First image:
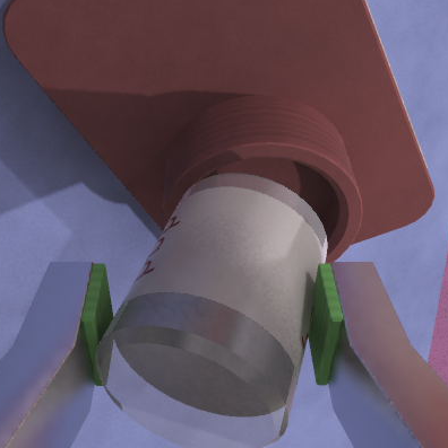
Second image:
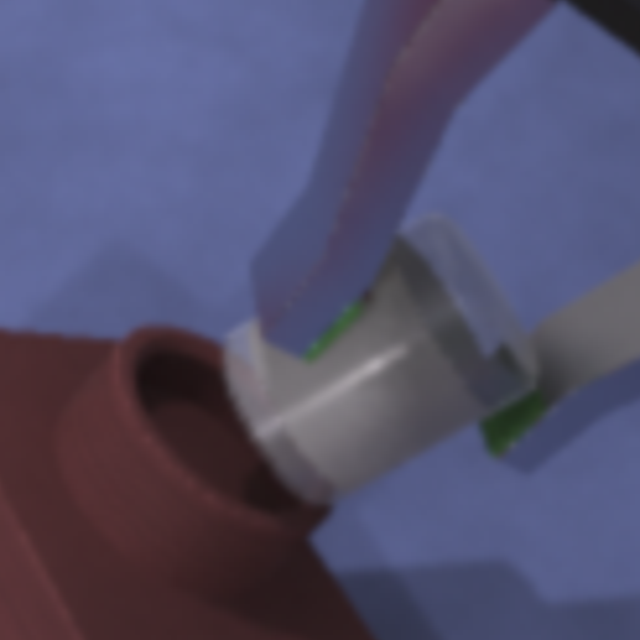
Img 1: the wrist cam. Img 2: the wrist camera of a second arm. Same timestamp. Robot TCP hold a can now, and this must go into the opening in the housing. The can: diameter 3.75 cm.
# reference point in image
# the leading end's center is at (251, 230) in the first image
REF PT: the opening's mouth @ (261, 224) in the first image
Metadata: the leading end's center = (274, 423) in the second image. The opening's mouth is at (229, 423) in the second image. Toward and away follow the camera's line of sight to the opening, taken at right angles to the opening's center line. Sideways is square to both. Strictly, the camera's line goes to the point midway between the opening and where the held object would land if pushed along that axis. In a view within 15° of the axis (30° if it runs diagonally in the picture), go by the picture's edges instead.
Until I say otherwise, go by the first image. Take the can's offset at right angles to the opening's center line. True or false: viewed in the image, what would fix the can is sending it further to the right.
True

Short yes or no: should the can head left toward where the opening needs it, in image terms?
No

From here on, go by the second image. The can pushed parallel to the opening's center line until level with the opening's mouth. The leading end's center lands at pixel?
(248, 450)

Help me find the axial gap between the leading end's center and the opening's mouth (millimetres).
8 mm

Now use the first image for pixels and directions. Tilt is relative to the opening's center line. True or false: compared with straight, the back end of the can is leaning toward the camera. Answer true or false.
true

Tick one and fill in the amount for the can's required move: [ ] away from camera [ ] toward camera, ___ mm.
Away from camera, 6 mm

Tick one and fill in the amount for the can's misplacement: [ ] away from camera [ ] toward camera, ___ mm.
Toward camera, 6 mm

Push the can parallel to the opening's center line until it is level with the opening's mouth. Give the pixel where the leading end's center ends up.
(249, 207)

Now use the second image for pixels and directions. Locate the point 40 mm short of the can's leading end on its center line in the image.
(455, 316)

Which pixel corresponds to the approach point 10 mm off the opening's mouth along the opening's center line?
(261, 389)

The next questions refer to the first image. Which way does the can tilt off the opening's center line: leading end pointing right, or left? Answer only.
right

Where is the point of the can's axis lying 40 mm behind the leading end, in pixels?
(198, 367)

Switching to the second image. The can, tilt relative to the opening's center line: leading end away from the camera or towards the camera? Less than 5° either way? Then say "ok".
towards
